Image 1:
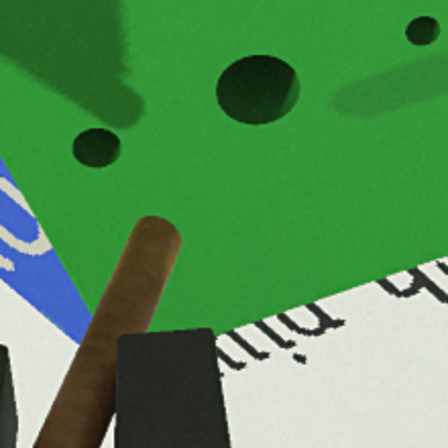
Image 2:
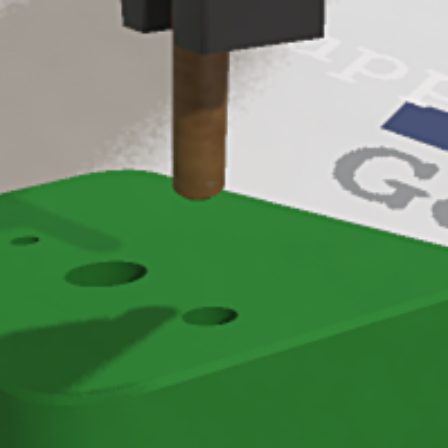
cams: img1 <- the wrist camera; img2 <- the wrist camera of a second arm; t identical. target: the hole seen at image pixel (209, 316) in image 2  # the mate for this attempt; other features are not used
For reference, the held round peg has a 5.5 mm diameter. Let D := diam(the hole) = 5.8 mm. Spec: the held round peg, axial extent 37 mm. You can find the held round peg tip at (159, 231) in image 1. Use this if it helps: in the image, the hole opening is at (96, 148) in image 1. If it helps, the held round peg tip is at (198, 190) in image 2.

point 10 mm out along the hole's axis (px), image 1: (92, 213)
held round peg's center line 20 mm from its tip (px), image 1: (90, 391)
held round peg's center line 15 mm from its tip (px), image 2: (200, 62)
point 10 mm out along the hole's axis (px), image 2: (205, 223)
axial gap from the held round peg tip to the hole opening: 12 mm
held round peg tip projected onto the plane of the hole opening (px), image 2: (203, 293)
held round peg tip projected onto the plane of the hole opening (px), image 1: (159, 154)
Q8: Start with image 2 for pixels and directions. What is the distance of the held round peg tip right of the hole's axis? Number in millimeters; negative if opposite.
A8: -1
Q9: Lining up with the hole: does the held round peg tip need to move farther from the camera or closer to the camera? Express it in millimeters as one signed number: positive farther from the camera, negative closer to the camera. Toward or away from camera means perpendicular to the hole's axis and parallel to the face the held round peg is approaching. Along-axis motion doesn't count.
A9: -7
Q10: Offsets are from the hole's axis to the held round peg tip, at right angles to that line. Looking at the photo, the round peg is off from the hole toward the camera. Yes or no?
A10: No
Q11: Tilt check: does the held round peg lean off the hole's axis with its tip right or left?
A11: left
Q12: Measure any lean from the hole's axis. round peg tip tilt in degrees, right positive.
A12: -3
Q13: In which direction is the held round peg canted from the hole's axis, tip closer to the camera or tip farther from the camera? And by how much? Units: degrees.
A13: farther, 19°
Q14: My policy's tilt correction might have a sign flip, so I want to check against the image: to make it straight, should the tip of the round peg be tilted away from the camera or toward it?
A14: The tip should be tilted toward the camera.
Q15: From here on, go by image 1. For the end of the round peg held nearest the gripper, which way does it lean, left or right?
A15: left
